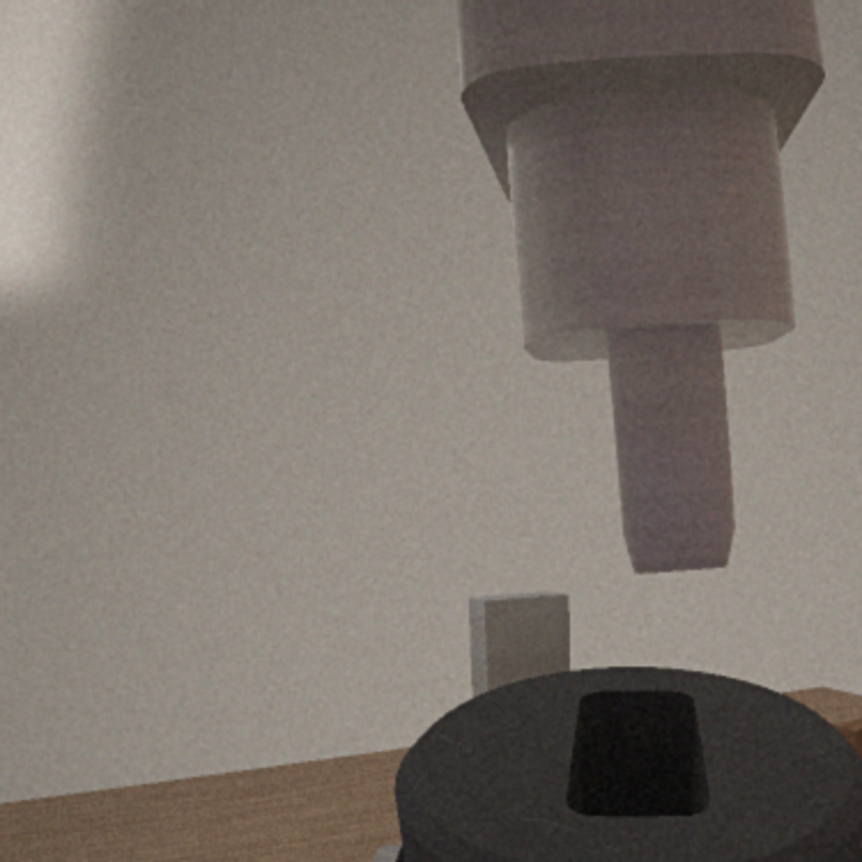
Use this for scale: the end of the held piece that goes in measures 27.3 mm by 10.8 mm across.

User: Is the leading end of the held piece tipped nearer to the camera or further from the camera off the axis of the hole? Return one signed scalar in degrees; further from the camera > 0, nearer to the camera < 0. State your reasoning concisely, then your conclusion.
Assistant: If it were straight, the held piece would be seen about 76° from end-on
It's seen about 82° from end-on
Its rear end leans 82 - 76 = 6° further from the camera, so its leading end points nearer to the camera
=> -6
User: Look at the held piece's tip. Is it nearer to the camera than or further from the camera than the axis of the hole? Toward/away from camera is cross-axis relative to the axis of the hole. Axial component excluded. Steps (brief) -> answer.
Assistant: Leading end at [673, 555], hole at [637, 745]
Gap along the axis ≈ 20.9 mm
Pushed straight in, it lands at [670, 726]
Its miss has a component of 18.8 px further from the camera
Scale that way ≈ 3.79 px/mm
Offset = 18.8 / 3.79 = 5.0 mm
=> Further
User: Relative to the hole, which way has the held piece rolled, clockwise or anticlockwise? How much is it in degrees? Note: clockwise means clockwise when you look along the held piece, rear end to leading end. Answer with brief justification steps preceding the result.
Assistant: Across its leading end, its midline runs from [632, 558] to [715, 551]
Matched to the hole, that would run from [632, 558] to [715, 552]
So it's rolled about 1° anticlockwise
=> 1 degree anticlockwise
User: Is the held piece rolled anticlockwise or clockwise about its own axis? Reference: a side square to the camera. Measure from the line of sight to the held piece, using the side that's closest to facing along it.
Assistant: Anticlockwise
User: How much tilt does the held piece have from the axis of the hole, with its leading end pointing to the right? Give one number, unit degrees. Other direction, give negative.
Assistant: 5
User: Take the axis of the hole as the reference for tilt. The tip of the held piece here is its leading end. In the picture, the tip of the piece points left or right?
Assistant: right
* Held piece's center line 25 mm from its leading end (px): [655, 329]
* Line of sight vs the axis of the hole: 63 degrees
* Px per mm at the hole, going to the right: 8.8
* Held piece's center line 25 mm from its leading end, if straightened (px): [676, 326]
